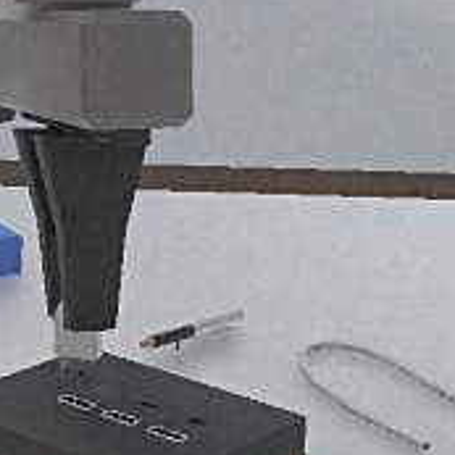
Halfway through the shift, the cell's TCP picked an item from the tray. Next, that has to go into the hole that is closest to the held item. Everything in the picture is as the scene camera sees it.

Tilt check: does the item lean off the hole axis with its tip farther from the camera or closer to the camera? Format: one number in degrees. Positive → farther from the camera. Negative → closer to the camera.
+3.9
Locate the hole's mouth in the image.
(76, 402)
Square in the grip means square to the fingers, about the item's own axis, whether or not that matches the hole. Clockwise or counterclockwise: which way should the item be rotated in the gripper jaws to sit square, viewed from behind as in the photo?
Counterclockwise
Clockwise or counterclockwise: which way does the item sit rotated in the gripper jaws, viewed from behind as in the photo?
Clockwise
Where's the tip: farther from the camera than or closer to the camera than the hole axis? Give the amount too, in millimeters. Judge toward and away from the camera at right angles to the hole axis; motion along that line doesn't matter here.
Hard to tell from this view: probably between 1 mm farther and 12 mm farther. I'd look again from closer, or from another side.
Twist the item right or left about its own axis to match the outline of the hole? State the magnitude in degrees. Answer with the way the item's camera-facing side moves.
Hard to tell from this view: somewhere between 37.0 degrees left and 1.0 degrees right. I'd look again from closer, or from another side.
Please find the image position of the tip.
(75, 384)
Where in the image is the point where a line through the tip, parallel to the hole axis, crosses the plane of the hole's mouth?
(75, 399)
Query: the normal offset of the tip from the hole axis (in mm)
2 mm
